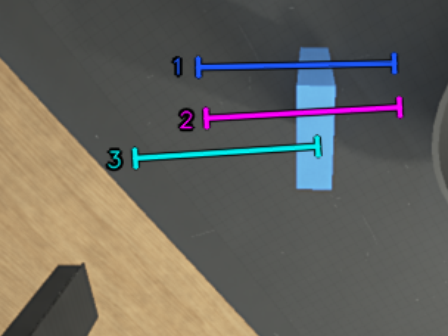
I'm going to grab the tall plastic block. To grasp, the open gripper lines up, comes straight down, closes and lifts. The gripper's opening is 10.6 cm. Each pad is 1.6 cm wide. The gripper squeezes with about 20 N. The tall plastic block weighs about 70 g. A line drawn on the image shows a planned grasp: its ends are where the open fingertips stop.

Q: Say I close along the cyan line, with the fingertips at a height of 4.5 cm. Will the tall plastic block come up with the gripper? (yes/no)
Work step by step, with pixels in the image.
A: Open fingertips: (135, 158) and (317, 146)
Way in: a finger hits the tall plastic block at (319, 188).
Answer: no
